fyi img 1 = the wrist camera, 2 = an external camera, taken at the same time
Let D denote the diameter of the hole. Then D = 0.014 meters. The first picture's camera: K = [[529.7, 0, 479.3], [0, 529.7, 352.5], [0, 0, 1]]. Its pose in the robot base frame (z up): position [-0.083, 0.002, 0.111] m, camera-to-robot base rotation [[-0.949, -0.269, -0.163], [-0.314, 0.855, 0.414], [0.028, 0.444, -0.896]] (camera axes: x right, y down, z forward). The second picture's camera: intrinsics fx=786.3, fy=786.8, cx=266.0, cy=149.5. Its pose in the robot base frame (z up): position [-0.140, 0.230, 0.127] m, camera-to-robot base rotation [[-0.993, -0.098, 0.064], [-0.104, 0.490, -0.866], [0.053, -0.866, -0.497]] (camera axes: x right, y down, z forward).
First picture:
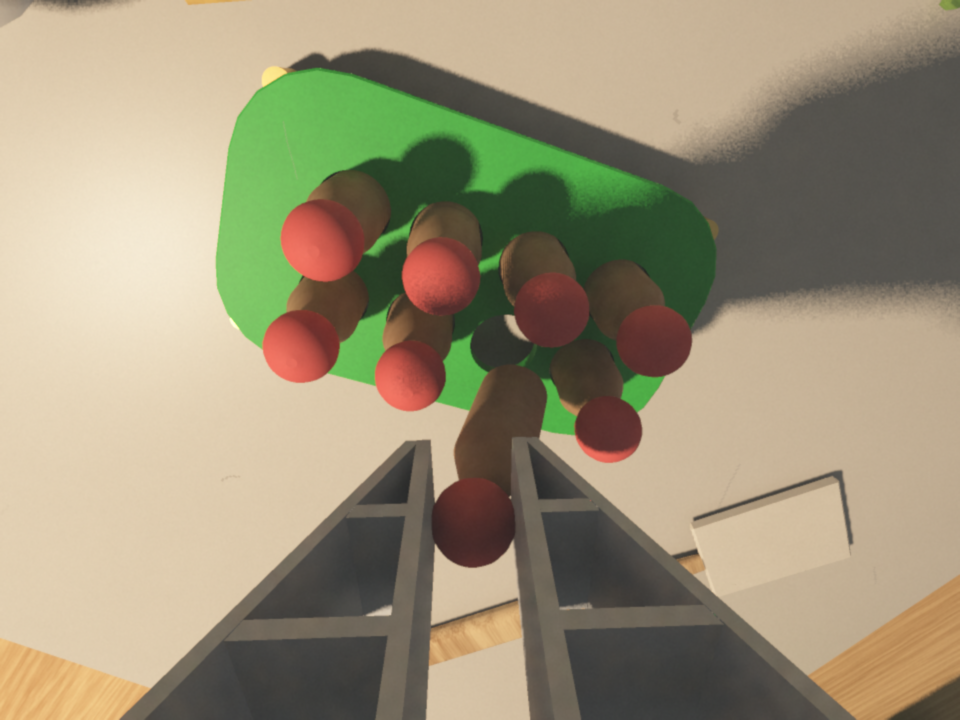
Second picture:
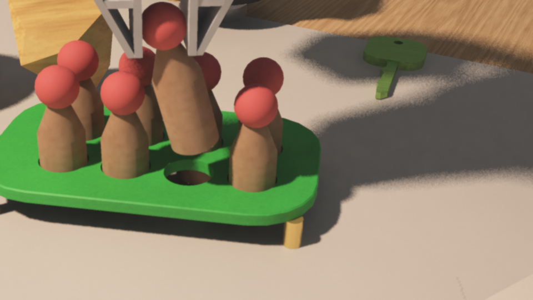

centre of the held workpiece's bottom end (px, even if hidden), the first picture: (513, 393)
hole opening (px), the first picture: (503, 346)
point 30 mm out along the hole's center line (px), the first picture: (516, 427)
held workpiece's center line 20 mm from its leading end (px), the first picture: (493, 457)
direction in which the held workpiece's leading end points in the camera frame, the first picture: [0.22, -0.44, 0.87]
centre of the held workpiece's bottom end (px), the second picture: (195, 142)
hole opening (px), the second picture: (188, 172)
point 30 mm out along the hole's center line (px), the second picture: (189, 74)
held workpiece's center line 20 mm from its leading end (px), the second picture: (177, 77)
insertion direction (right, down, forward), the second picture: [-0.05, 0.87, 0.50]
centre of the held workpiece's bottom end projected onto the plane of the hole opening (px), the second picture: (195, 180)
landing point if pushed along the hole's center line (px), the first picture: (509, 364)

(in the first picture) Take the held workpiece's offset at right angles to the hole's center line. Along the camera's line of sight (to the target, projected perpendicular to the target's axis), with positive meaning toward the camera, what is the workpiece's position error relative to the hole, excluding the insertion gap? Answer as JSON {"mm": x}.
{"mm": -4.5}

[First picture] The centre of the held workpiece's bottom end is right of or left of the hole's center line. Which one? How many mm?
0.5 mm right

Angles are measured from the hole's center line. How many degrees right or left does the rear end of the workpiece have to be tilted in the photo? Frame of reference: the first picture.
14.0° right.

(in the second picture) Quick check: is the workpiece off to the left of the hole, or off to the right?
It's off to the right.

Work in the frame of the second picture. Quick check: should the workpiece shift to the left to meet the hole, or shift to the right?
It should shift to the left.

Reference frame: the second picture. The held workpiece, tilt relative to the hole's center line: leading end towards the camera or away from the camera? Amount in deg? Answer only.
2.5° away

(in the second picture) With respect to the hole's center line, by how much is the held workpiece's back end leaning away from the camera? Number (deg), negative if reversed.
-2.5

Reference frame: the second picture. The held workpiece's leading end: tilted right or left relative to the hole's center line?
right

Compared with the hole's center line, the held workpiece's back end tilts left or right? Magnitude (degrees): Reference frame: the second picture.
13.9° left
